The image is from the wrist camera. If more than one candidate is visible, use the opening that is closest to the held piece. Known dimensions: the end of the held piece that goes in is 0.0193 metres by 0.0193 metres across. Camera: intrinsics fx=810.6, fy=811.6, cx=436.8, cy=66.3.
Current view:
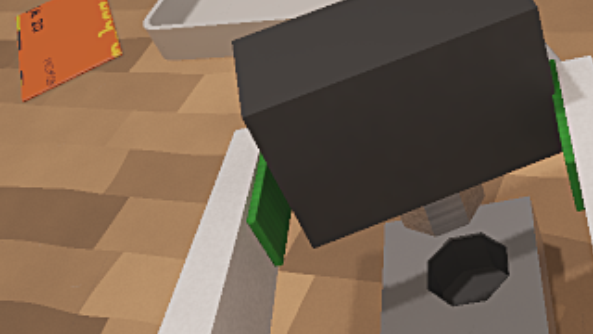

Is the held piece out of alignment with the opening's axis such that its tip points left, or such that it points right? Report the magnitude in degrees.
Left, 1°
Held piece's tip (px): (441, 201)
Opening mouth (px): (467, 268)
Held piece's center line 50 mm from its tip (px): (379, 31)
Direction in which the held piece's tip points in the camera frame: [0.24, 0.75, 0.62]
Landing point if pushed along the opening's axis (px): (467, 268)
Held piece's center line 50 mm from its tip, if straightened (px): (374, 31)
